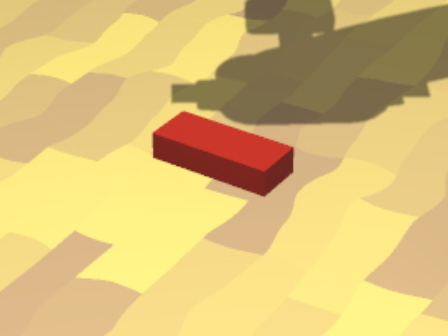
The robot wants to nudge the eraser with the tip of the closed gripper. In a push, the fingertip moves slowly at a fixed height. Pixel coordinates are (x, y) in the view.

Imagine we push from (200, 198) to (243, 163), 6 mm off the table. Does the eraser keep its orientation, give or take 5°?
No
